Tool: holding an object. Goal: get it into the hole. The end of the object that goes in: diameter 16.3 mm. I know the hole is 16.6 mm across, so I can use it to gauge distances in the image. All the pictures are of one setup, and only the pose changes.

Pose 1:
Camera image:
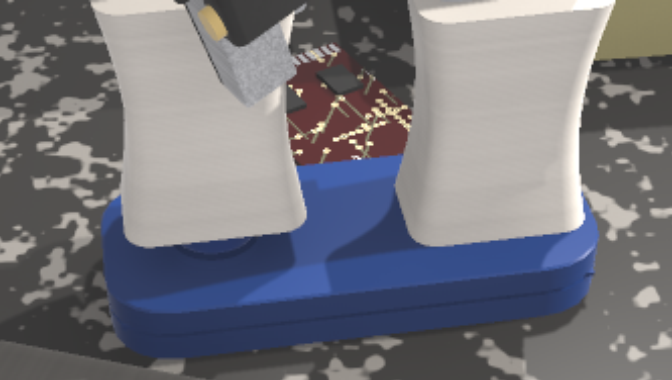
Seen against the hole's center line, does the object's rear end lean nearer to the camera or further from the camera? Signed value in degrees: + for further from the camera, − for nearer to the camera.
0

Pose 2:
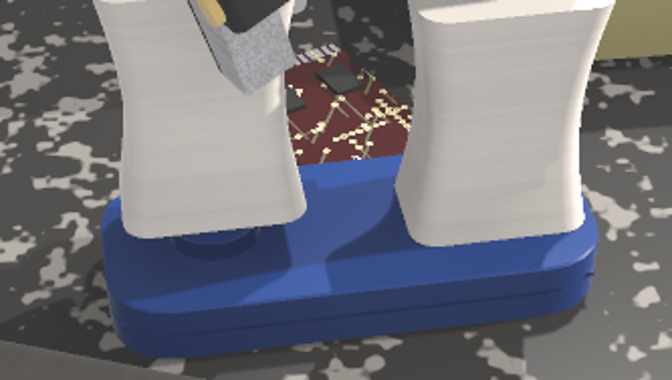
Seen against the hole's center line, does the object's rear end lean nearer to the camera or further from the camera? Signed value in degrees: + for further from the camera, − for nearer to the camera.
0

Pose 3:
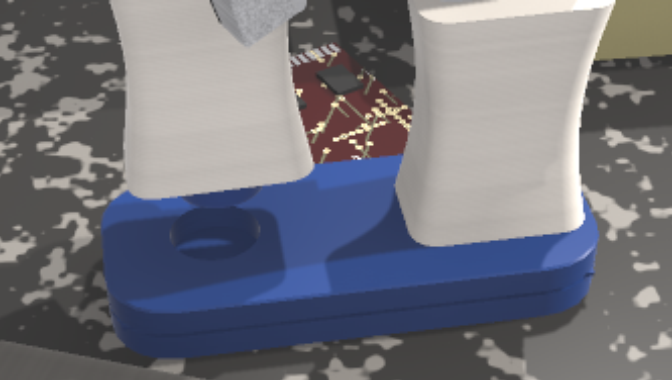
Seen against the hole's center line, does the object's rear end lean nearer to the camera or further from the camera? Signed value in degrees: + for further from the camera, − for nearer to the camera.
3

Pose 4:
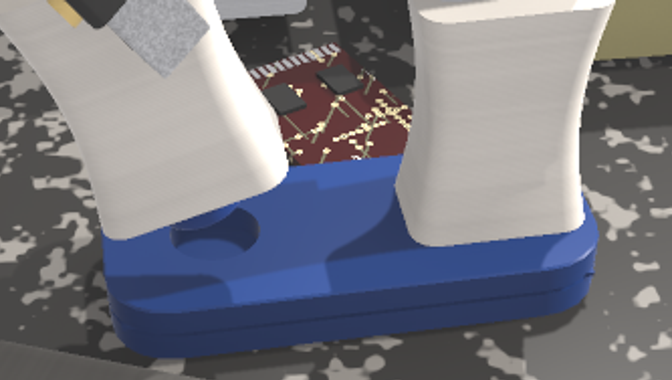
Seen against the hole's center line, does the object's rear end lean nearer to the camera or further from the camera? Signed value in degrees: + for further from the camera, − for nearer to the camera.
-3

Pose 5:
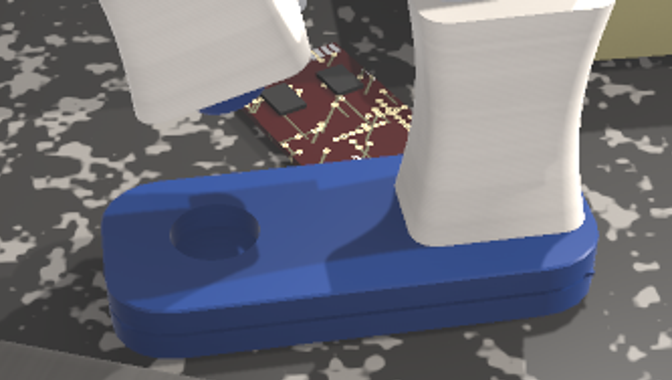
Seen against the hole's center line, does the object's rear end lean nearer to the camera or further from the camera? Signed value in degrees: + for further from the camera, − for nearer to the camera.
-7

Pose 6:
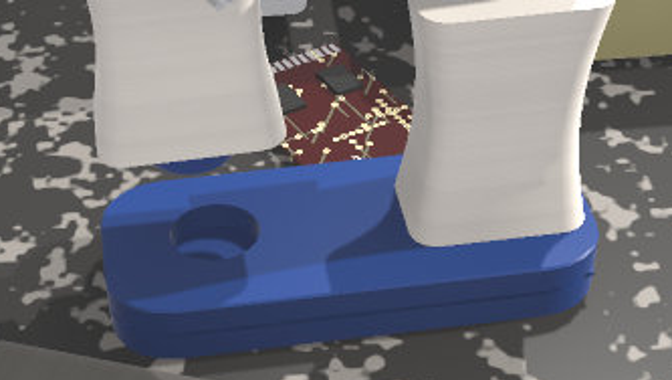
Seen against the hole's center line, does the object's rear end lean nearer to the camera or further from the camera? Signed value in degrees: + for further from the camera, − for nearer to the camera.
-1

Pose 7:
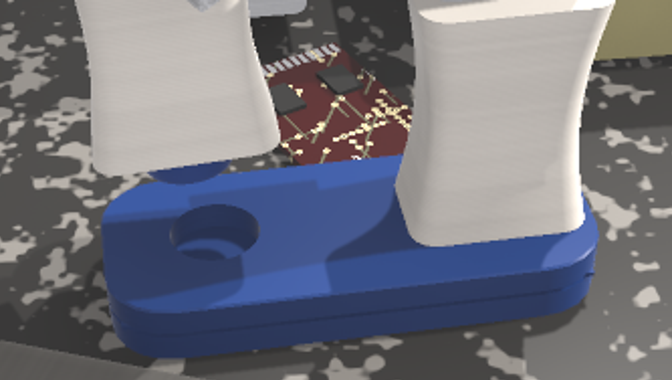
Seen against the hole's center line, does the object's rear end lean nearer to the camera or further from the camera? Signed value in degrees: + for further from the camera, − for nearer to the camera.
4
